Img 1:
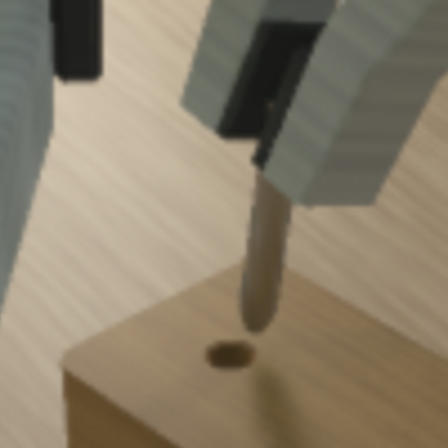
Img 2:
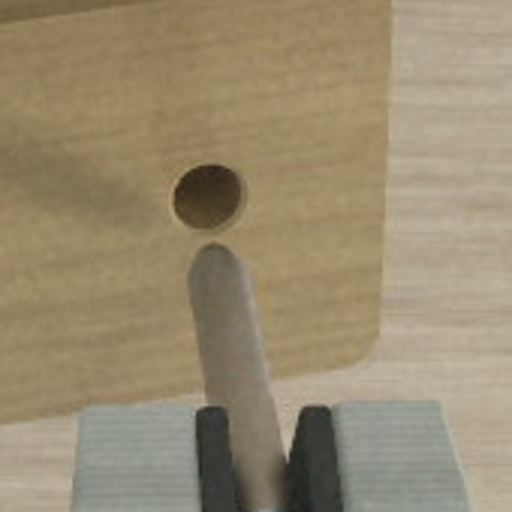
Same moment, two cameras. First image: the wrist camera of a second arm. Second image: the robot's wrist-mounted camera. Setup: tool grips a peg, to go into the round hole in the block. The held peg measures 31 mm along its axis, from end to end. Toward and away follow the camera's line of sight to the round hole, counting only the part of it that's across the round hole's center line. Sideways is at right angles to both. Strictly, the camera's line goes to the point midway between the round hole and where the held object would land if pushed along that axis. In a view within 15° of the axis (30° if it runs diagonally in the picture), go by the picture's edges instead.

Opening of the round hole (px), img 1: (230, 354)
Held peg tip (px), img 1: (255, 326)
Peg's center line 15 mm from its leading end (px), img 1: (270, 219)
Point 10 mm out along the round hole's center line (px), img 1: (227, 281)
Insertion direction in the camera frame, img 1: [0.04, 0.90, 0.43]
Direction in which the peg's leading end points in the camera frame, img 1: [-0.10, 0.88, 0.46]
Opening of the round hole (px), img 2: (208, 199)
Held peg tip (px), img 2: (213, 257)
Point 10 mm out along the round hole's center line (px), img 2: (239, 262)
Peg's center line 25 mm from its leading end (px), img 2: (253, 471)
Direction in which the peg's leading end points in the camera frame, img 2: [-0.05, -0.71, 0.70]
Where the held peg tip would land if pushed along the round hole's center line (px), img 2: (206, 243)
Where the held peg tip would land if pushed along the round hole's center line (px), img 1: (255, 343)

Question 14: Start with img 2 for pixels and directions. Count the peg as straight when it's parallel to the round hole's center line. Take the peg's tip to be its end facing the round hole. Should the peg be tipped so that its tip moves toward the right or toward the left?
Its tip should move toward the left.

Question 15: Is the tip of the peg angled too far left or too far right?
Too far right

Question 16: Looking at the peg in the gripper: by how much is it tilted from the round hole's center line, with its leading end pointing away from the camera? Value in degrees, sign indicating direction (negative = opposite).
-1.9

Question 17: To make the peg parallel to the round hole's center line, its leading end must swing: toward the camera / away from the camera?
Away

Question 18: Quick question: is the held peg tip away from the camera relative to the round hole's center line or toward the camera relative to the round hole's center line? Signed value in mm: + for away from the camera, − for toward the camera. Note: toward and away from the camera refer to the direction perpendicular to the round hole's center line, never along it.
3.3

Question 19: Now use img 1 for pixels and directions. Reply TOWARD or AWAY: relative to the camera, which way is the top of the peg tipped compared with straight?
TOWARD
